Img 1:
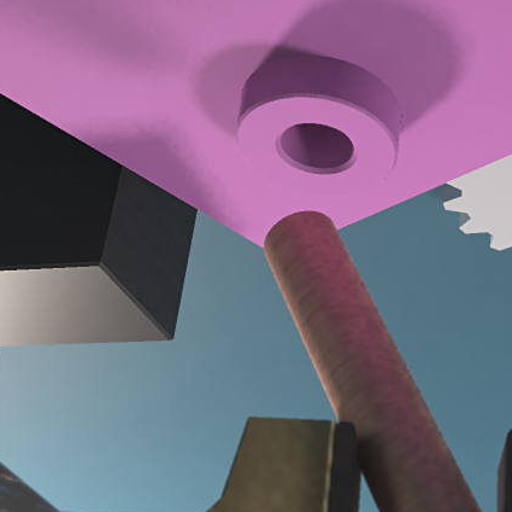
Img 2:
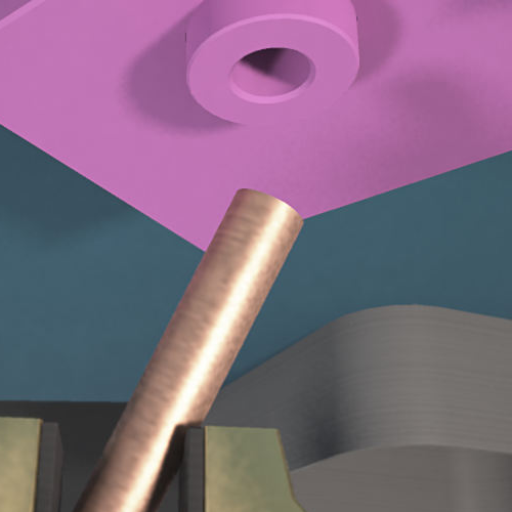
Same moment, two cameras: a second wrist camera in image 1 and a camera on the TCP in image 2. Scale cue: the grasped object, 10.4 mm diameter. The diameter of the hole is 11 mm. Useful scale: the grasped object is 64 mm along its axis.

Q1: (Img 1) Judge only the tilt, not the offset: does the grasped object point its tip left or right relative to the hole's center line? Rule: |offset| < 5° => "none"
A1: left
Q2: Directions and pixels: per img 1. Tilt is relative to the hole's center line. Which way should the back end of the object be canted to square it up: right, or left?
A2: It should be canted left.
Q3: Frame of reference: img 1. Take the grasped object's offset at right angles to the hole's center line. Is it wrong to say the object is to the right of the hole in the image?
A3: Yes
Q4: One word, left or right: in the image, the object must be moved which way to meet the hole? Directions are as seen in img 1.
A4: right
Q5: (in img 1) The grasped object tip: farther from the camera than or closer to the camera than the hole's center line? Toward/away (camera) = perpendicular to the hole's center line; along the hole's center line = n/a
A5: closer
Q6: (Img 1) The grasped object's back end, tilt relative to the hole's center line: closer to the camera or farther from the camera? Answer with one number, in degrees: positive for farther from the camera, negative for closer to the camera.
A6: -18.7
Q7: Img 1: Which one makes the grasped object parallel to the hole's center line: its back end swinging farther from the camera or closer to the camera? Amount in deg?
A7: 18.7° farther
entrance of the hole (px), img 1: [316, 149]
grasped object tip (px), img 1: [300, 240]
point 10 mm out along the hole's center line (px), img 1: [309, 206]
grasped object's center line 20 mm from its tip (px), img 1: [349, 343]
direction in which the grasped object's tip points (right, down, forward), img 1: [-0.39, -0.73, 0.56]
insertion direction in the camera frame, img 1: [0.06, -0.91, 0.41]
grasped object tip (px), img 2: [269, 208]
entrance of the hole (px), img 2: [271, 76]
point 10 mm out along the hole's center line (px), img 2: [273, 138]
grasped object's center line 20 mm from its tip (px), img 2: [205, 334]
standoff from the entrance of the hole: 18.5 mm
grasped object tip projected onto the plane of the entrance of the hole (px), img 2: [265, 95]
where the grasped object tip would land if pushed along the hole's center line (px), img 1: [314, 131]
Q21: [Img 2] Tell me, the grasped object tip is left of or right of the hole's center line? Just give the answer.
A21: left
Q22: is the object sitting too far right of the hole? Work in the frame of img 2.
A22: no
